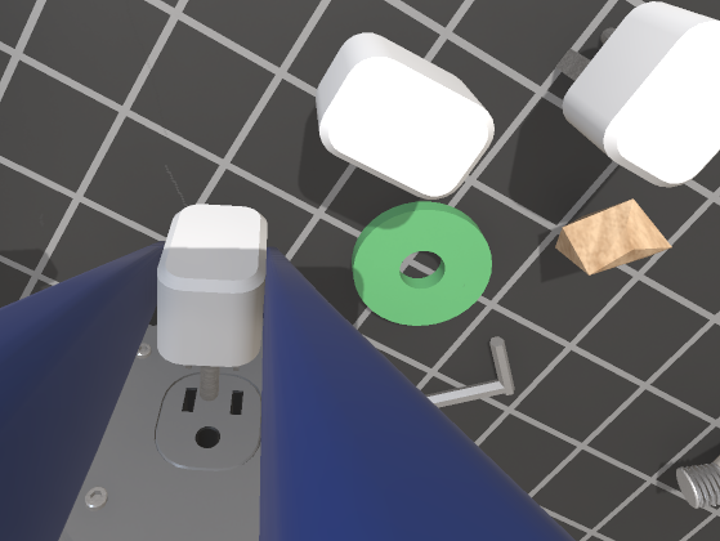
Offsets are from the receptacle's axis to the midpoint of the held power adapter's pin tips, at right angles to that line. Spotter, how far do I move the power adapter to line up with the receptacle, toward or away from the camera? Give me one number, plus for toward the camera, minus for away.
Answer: +5.2 mm

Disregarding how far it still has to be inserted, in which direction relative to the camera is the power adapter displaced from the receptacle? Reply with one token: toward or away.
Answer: away

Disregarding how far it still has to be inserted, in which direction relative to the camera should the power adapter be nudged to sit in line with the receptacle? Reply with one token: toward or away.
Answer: toward
